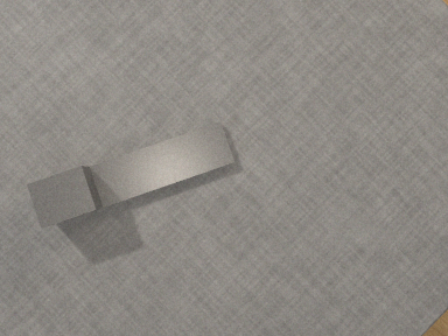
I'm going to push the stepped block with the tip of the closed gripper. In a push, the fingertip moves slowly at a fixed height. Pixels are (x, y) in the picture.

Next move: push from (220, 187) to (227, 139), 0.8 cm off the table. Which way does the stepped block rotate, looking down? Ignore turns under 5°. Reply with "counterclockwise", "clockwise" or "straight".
counterclockwise
